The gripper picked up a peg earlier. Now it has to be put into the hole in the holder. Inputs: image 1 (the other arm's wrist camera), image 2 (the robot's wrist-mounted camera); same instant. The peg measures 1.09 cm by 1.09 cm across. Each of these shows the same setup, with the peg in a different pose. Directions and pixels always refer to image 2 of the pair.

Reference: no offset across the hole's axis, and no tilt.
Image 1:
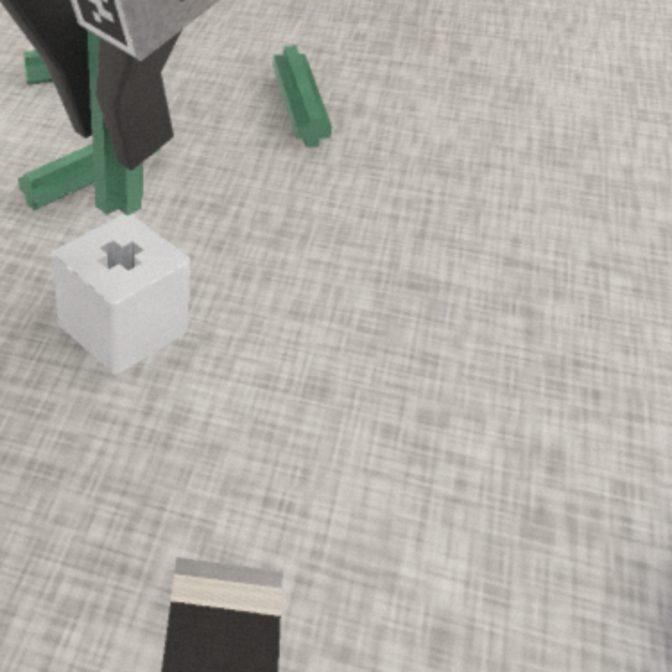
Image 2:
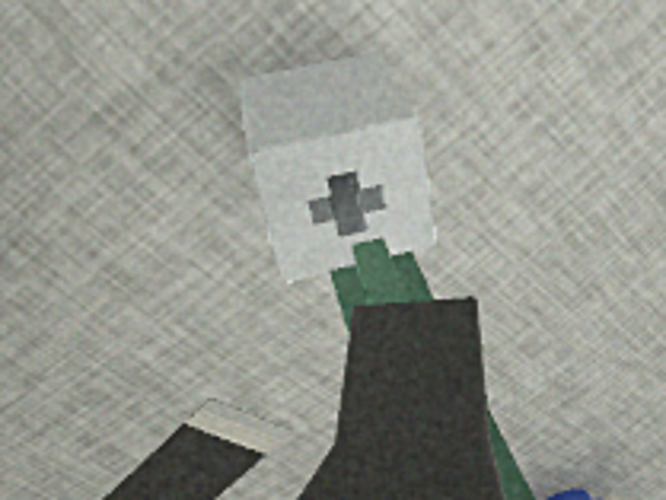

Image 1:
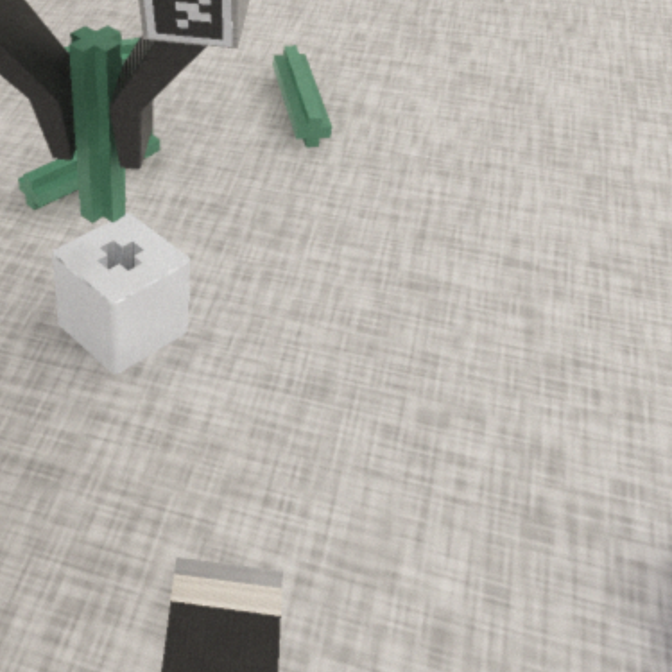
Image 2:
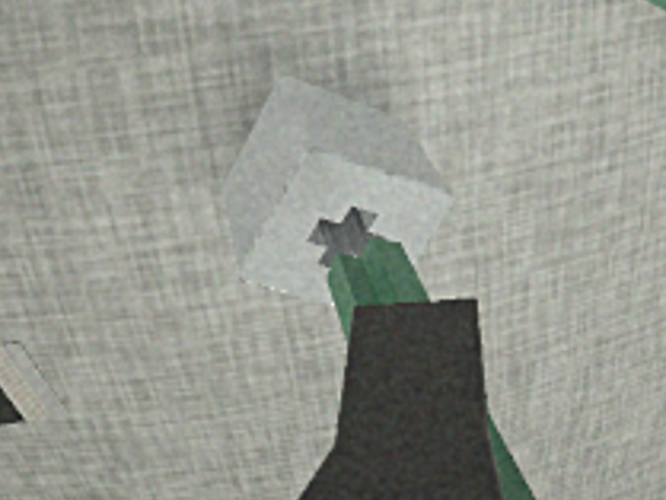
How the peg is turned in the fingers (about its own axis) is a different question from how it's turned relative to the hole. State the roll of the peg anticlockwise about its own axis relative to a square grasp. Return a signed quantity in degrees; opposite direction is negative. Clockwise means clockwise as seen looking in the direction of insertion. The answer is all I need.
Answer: -31
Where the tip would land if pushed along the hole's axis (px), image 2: [346, 217]

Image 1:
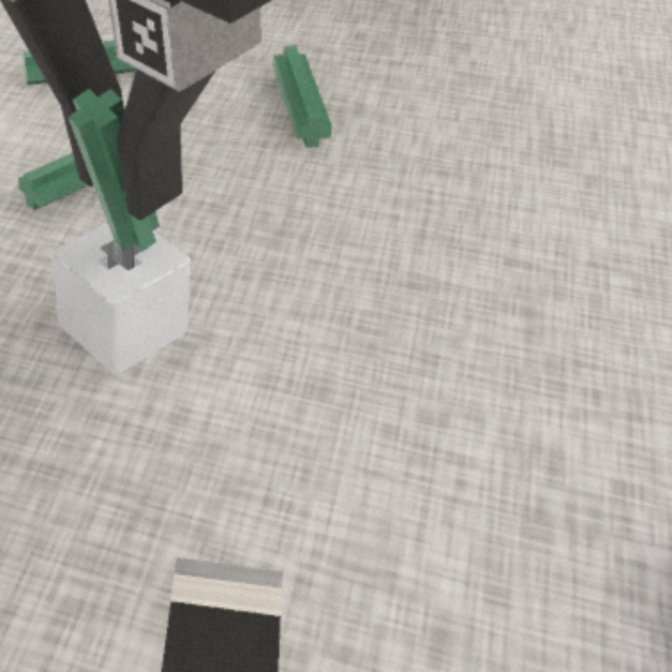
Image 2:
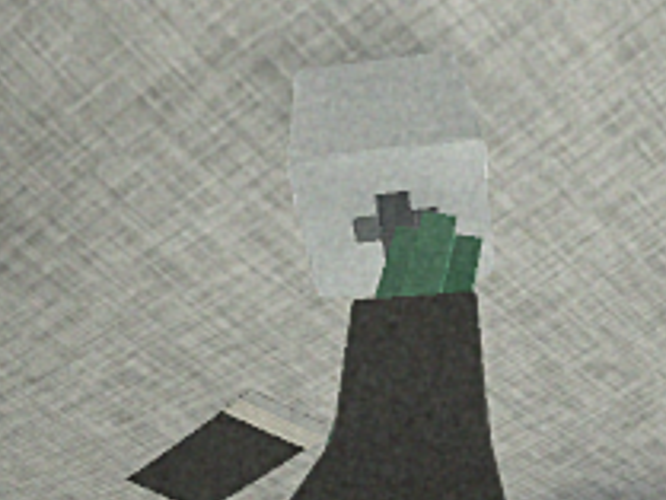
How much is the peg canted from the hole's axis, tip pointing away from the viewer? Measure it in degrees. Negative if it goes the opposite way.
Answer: -4
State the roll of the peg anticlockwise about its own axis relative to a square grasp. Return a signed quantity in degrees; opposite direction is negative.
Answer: -9
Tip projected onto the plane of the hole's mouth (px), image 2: [434, 221]

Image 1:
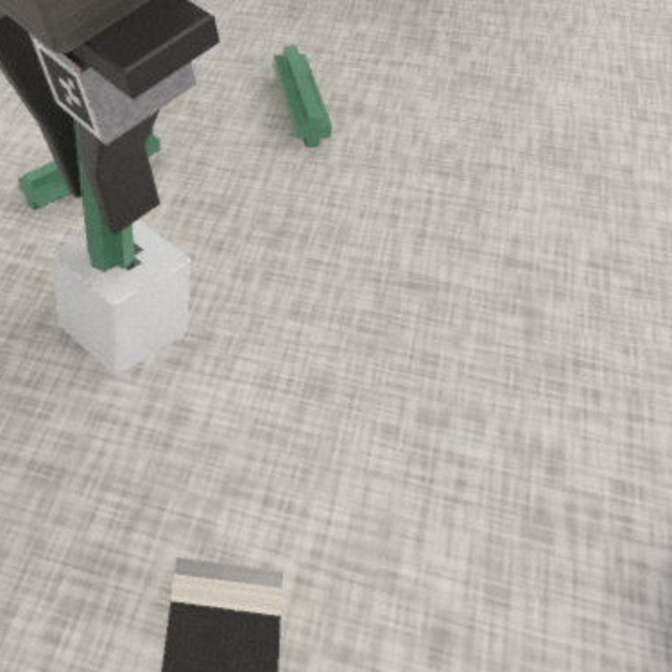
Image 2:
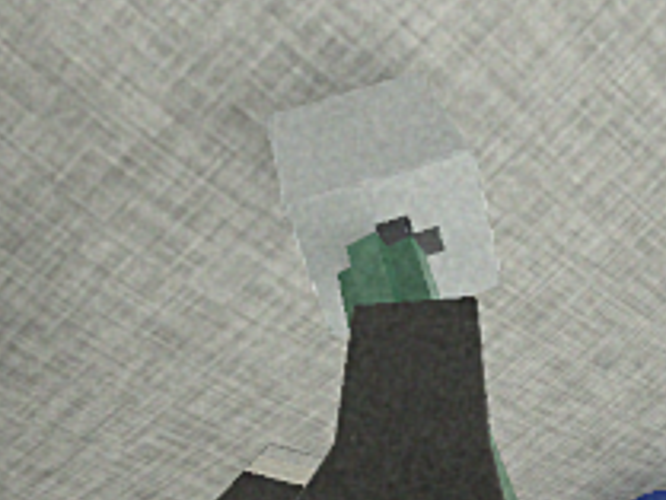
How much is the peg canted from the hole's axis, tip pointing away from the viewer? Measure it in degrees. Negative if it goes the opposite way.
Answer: -1
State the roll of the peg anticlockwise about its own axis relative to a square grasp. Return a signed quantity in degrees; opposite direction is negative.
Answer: 22
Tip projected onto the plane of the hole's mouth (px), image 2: [379, 258]

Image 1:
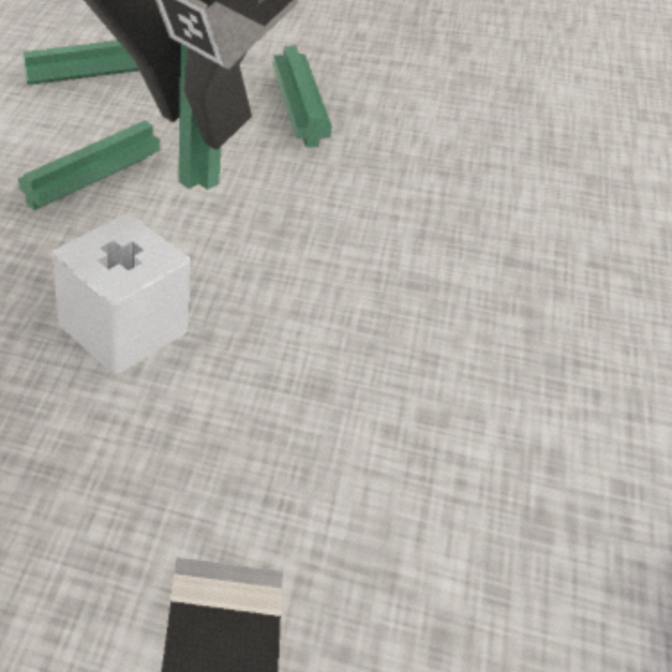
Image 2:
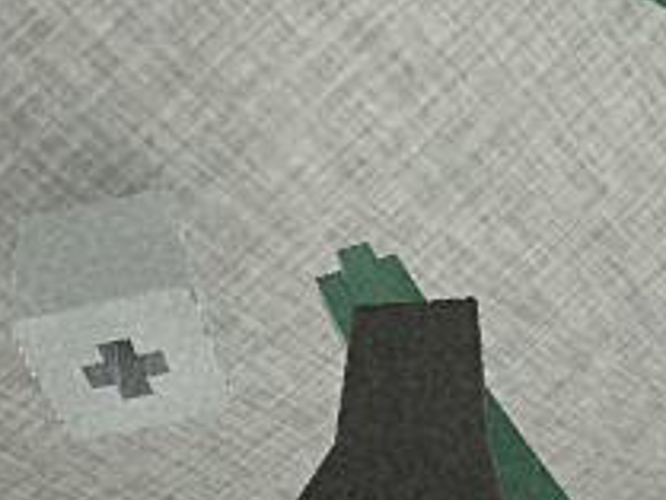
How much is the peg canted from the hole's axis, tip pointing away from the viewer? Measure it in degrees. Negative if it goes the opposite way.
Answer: 0
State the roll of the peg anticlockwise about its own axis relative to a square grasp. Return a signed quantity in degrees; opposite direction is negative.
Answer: 0
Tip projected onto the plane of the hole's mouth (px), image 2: [351, 264]
